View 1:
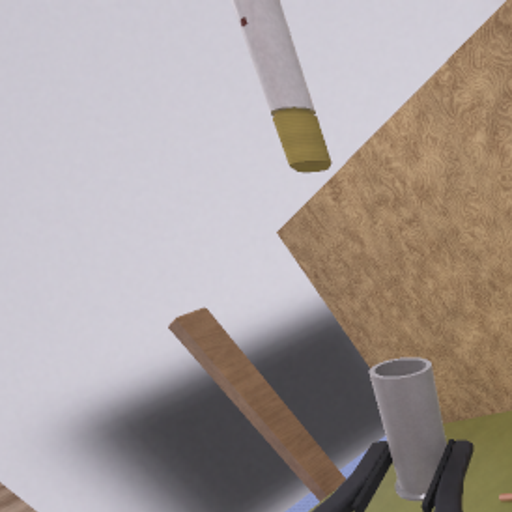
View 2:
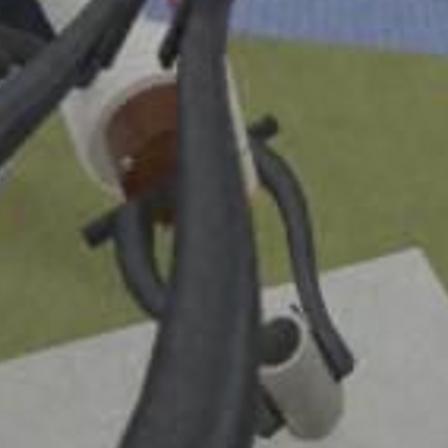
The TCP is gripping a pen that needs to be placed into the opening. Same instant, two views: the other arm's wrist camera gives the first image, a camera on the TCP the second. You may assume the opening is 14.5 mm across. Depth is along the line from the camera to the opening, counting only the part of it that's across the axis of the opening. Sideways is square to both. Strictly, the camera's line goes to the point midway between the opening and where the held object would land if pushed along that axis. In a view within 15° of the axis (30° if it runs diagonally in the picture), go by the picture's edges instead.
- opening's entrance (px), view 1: (400, 367)
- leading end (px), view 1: (312, 169)
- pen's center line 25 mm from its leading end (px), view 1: (264, 28)
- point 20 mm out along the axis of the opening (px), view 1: (385, 297)
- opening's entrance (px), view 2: (276, 340)
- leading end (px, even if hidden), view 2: (246, 211)
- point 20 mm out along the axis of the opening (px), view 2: (256, 304)
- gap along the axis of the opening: 49.5 mm
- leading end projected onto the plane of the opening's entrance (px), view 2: (297, 312)
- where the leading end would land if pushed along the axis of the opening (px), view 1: (367, 371)

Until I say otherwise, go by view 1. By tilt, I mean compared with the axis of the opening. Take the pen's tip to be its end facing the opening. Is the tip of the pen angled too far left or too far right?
Too far right

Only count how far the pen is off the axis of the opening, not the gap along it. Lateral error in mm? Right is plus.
-9.3 mm

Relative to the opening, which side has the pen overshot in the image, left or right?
Left

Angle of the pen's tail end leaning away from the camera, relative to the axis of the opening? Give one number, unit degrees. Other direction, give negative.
6.9
